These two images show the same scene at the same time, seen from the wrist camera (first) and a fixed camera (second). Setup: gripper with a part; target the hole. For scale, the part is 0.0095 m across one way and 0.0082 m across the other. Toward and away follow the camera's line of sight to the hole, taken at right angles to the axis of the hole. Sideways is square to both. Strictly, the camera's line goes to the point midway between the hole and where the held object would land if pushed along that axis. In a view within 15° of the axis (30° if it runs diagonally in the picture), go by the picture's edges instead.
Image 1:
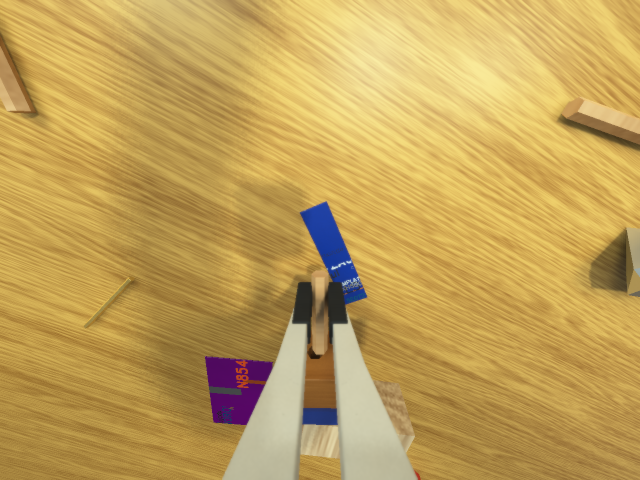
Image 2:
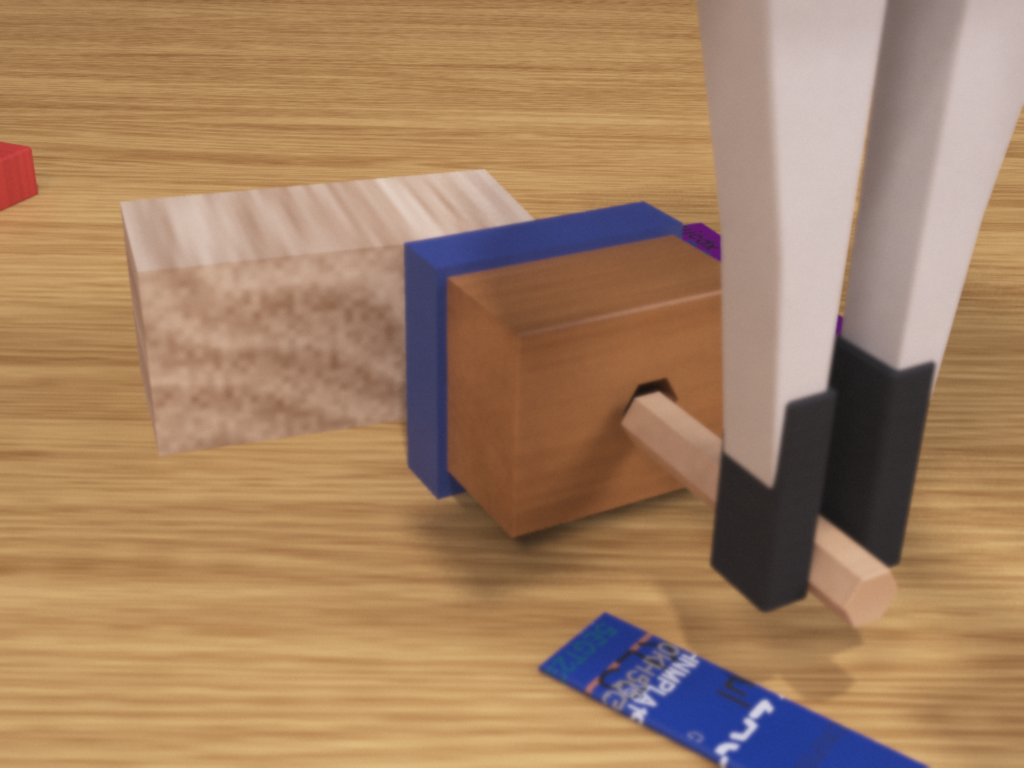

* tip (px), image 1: [319, 349]
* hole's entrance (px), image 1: [315, 352]
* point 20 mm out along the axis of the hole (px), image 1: [315, 327]
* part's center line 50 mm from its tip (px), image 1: [319, 281]
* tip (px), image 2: [644, 416]
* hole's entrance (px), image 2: [650, 407]
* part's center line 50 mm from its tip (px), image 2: [847, 579]
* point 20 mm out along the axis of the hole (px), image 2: [722, 461]
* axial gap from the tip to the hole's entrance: 2.6 mm
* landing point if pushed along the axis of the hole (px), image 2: [636, 409]
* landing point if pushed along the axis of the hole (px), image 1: [320, 352]
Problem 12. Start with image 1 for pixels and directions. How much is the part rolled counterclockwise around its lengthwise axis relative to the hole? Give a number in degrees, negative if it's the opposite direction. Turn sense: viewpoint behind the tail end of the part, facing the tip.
1
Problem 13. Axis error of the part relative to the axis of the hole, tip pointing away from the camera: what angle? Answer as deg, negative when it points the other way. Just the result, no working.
-1
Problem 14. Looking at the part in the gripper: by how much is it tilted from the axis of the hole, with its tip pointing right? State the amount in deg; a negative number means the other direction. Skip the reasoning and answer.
0
